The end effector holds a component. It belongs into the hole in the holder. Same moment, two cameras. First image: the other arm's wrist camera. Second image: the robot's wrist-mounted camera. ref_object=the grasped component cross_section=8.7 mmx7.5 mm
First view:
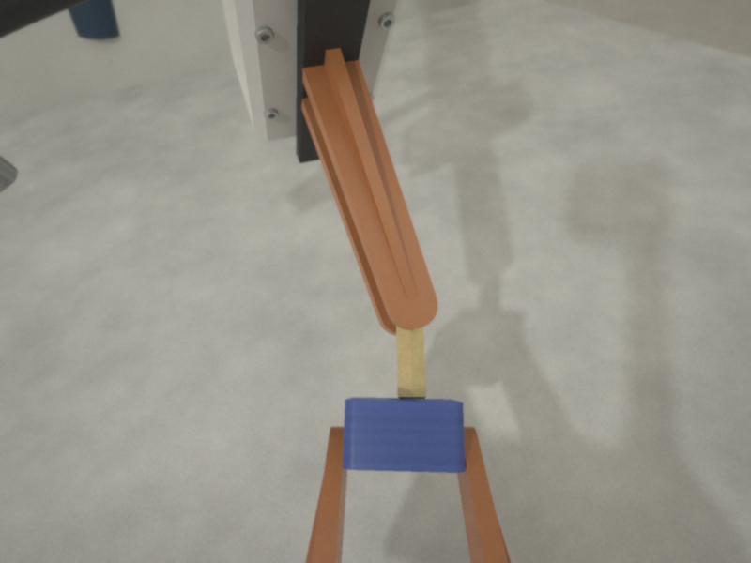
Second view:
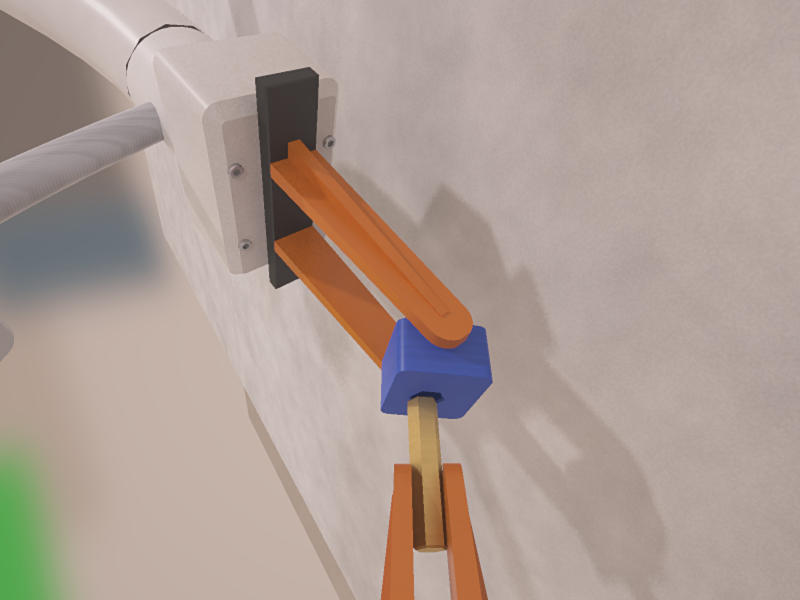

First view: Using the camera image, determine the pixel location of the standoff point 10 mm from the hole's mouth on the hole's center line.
(406, 362)

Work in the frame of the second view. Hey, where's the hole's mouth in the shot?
(427, 398)

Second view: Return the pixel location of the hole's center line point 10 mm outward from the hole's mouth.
(428, 433)

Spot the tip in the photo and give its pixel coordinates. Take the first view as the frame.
(411, 398)

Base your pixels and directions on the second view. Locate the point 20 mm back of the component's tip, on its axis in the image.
(426, 473)

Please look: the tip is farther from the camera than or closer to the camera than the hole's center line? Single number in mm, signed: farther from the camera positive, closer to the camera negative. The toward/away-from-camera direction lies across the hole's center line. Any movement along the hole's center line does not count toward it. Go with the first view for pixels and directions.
-1.1

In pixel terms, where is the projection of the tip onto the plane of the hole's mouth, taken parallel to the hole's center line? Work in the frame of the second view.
(421, 400)

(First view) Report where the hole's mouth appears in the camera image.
(406, 399)

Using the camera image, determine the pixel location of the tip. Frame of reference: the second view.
(422, 401)

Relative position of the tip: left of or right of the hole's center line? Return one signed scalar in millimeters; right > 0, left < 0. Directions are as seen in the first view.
1.5

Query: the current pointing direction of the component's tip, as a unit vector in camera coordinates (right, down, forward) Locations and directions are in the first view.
[0.01, 0.96, -0.27]

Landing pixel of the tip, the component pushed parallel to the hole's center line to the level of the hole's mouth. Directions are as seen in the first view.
(411, 399)

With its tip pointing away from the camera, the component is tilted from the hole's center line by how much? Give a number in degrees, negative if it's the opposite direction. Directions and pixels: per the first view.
-1.2

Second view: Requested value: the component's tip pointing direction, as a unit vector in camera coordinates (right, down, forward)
[-0.03, -0.80, 0.60]

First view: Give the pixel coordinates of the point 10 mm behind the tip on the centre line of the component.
(410, 361)
